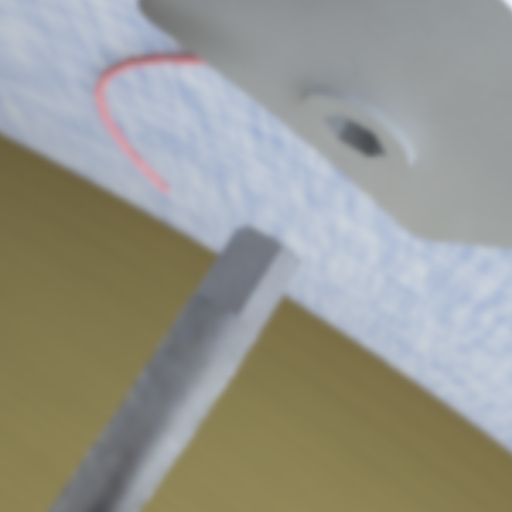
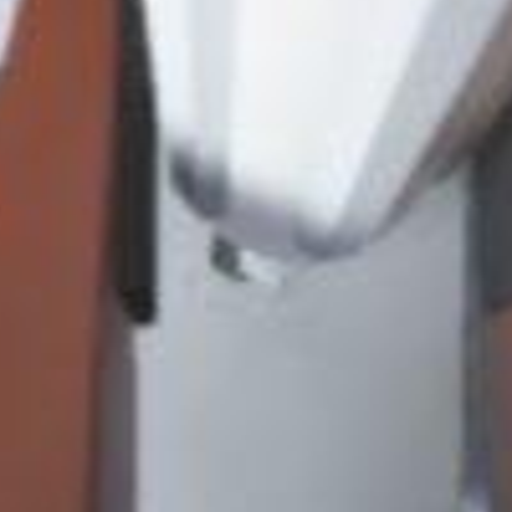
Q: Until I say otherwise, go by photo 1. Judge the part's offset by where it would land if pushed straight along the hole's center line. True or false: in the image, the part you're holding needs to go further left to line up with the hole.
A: False

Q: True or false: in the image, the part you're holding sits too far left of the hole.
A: True

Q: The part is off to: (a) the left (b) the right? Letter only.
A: a

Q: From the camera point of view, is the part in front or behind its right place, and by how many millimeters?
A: In front, 4.6 mm
